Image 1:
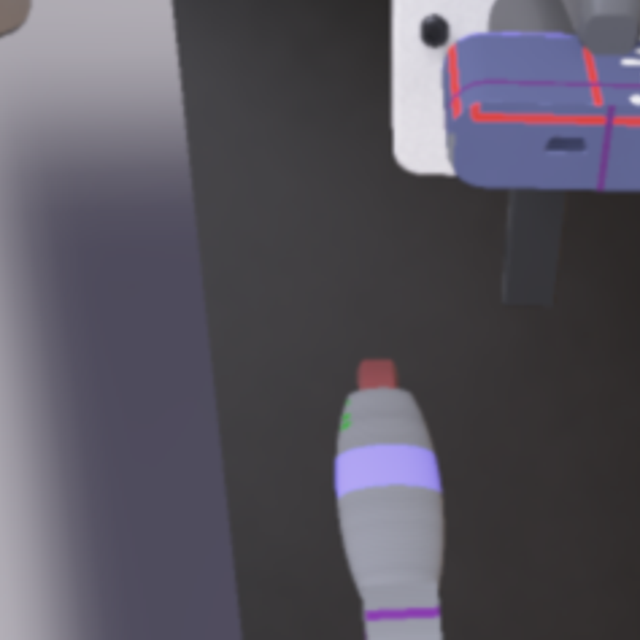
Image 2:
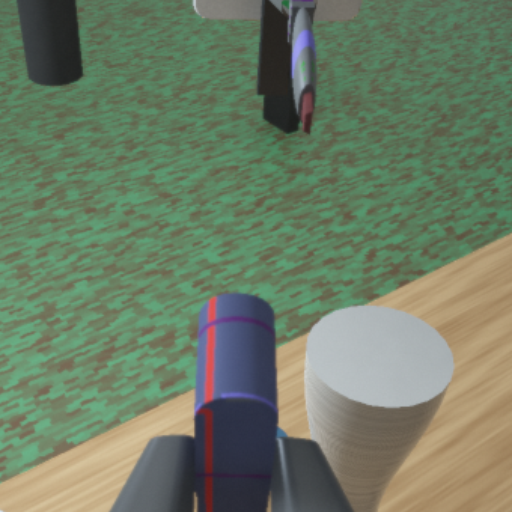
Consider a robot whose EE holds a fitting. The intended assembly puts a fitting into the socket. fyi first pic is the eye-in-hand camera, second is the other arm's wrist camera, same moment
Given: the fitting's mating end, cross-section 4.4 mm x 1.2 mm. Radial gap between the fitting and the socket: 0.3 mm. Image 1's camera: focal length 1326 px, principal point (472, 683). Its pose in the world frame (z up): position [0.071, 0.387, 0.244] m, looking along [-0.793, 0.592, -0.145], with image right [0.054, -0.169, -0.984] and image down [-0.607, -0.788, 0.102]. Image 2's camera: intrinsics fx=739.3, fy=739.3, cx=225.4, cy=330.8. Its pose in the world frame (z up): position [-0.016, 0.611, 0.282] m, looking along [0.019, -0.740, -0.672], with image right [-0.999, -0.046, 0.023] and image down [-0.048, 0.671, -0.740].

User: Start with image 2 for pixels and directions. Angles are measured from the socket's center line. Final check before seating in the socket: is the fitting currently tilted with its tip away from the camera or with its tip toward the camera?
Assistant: It is tilted with its tip 4° toward the camera.
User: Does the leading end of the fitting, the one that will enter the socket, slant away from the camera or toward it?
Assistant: toward
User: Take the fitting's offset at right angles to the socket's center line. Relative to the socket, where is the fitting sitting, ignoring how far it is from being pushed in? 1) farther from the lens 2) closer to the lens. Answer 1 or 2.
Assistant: 2
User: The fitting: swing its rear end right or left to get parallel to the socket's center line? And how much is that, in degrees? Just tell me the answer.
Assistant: 1° left
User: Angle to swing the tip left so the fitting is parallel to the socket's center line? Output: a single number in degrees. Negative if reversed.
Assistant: -1
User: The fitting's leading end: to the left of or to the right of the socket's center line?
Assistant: right
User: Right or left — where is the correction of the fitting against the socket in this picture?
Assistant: Left
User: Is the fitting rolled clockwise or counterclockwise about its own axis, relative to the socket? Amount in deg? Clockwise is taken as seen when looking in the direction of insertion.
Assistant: 0°
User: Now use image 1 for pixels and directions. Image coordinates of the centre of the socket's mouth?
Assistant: (566, 145)
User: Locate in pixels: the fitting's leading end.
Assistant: (376, 364)
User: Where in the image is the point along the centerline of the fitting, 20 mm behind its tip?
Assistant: (389, 490)
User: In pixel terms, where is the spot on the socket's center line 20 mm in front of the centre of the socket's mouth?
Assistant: (583, 239)
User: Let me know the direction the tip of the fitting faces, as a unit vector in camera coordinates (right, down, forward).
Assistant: [-0.11, -0.79, 0.60]
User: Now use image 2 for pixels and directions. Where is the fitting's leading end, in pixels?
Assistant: (307, 123)
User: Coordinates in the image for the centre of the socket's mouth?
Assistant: (233, 358)
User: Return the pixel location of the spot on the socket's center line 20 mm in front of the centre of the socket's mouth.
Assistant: (234, 266)
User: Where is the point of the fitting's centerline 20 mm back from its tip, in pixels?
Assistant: (303, 62)
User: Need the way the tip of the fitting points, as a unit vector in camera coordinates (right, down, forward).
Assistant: [-0.04, 0.72, -0.70]
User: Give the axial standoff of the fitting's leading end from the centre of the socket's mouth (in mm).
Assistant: 28.5
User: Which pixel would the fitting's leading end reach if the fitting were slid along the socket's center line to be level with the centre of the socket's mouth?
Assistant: (320, 250)
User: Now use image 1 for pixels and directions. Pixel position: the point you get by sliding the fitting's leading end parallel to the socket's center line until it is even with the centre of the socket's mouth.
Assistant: (376, 222)
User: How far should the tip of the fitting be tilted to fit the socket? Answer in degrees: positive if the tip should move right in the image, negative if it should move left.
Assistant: +3°
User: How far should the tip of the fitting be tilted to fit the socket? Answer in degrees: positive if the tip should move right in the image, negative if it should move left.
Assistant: +3°
